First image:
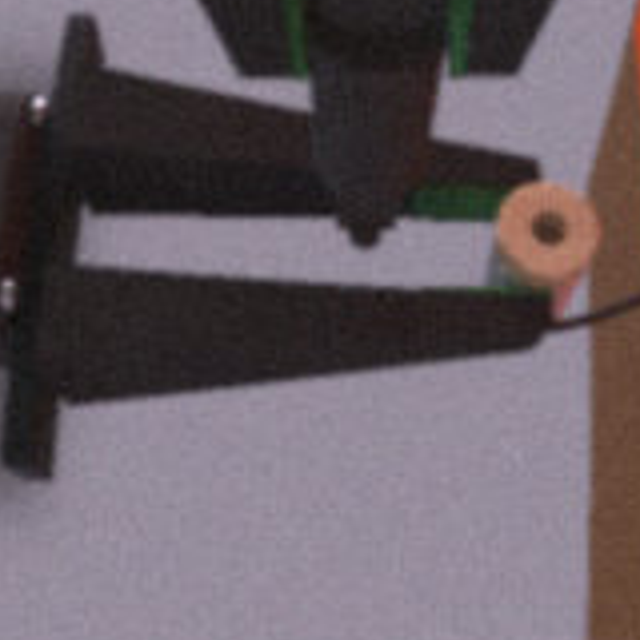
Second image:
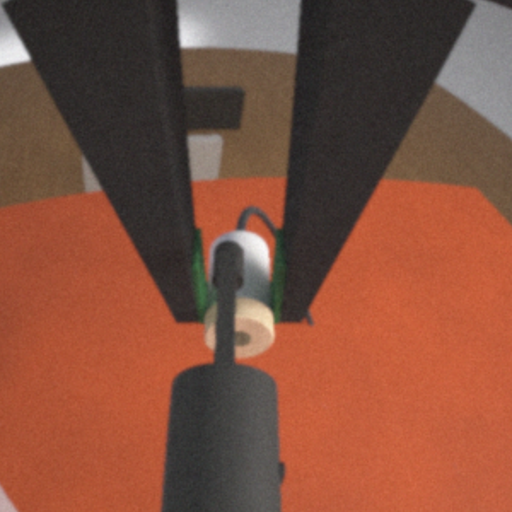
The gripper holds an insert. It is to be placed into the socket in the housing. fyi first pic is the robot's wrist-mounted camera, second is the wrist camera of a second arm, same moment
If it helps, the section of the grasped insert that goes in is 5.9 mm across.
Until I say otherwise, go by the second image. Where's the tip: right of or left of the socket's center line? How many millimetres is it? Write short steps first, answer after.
Tip at [228, 251], socket at [238, 339]
Gap along the axis ≈ 2.6 mm
Pushed straight in, it lands at [229, 242]
Its miss has a component of 10.5 px left
Scale that way ≈ 4.42 px/mm
Offset = 10.5 / 4.42 = 2.4 mm
=> left, 2.4 mm
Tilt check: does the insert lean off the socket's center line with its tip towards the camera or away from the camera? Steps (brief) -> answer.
If it were straight, the insert would be seen about 41° from end-on
It's seen about 43° from end-on
Its tail end leans 43 - 41 = 2° away from the camera, so its tip points towards the camera
=> towards
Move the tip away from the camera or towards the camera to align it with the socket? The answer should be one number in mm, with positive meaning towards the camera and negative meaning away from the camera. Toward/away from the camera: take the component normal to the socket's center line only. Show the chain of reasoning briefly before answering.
The second image: tip at [228, 251], socket at [238, 339]
The first image: tip at [365, 234], socket at [549, 228]
Let g be the gap along the axis, d the offset away from the second image's camera, and s the offset to the right in the second image
s ≈ -2.4 mm
In the second image it looks -17.1 mm out along the axis: 0.8 g + 0.6 d + 0.01 s = -17.1
In the first image it looks -28.4 mm across the axis (right is positive): 0.92 d - 0.39 s = -28.4
Solving: g = 2.6 mm, d = -31.9 mm
=> -31.9
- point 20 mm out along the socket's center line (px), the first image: [569, 176]
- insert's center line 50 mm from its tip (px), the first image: [375, 75]
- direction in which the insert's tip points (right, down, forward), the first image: [-0.03, 0.46, 0.89]
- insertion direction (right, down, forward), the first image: [0.01, 0.47, 0.88]
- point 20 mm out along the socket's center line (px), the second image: [238, 408]
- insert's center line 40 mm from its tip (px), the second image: [222, 452]
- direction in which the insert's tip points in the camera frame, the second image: [0.01, -0.85, 0.53]
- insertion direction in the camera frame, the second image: [0.00, -0.83, 0.56]
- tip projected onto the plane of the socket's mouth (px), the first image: [365, 240]
